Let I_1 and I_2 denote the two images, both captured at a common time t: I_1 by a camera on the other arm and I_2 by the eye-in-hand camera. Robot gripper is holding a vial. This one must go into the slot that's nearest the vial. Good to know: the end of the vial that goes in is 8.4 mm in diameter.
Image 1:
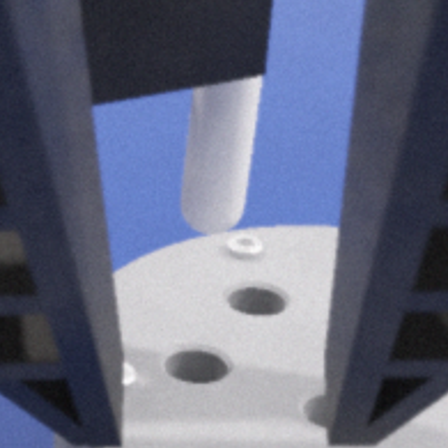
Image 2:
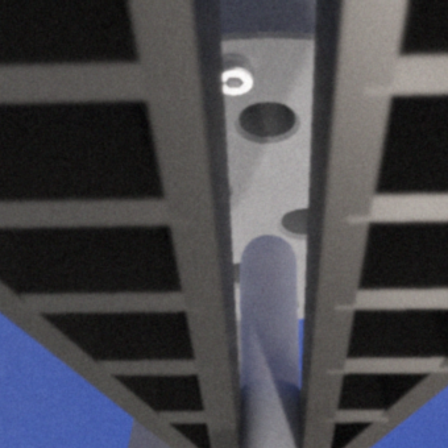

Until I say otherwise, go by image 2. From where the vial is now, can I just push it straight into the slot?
Yes. It's lined up and straight, so push it straight in.
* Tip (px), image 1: x=208, y=230
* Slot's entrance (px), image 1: x=196, y=362
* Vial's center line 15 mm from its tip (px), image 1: x=221, y=127
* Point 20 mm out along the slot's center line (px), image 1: x=207, y=239
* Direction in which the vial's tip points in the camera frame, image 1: [-0.09, 0.85, 0.53]
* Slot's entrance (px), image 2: x=267, y=123
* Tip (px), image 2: x=268, y=238
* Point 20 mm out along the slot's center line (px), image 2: x=268, y=231
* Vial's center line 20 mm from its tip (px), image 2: x=269, y=360
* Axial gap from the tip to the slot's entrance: 21.3 mm
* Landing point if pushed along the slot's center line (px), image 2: x=267, y=123
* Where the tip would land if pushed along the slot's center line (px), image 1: x=196, y=363
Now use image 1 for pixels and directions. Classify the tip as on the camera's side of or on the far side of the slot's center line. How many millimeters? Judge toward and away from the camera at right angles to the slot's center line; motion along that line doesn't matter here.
0.0 mm
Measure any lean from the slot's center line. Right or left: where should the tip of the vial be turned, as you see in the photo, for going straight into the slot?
right
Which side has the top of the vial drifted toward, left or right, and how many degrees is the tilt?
Right, 2°
